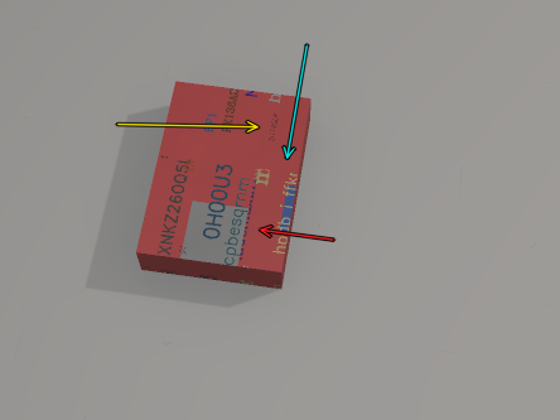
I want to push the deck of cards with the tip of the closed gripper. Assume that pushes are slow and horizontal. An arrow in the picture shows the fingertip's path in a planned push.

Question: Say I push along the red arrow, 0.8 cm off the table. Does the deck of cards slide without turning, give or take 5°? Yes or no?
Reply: No
